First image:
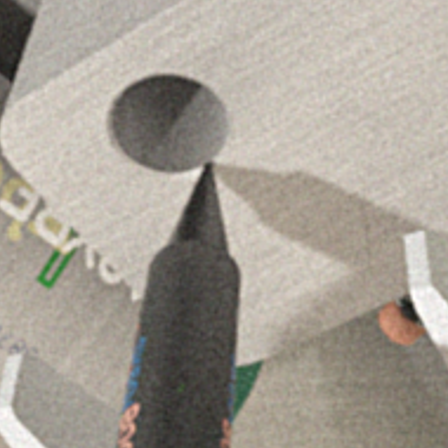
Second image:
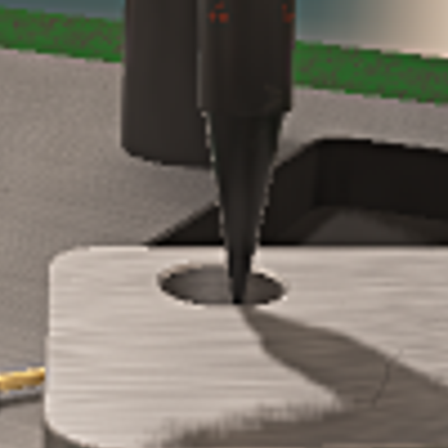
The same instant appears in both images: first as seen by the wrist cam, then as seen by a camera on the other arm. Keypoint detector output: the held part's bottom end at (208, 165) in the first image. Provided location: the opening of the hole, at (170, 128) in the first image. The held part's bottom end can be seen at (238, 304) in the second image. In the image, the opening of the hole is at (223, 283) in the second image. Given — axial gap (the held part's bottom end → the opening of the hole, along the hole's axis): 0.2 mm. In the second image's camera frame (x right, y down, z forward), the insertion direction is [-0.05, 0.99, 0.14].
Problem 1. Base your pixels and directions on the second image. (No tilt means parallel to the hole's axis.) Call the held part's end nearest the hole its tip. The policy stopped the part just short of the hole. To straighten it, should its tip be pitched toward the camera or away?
Its tip should be pitched away from the camera.

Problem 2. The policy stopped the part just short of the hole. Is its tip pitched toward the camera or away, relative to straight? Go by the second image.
Its tip is pitched toward the camera.

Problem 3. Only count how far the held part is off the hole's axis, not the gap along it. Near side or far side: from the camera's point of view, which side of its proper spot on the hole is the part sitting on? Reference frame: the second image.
Near side

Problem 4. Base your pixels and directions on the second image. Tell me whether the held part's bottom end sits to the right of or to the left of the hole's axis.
right

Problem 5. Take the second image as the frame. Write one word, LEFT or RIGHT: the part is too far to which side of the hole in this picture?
RIGHT
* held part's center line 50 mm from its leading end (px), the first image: (178, 407)
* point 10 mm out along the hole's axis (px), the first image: (166, 167)
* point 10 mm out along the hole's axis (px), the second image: (226, 216)
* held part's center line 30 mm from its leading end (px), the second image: (245, 84)
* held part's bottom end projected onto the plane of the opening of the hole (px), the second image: (238, 305)
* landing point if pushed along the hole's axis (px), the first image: (208, 164)
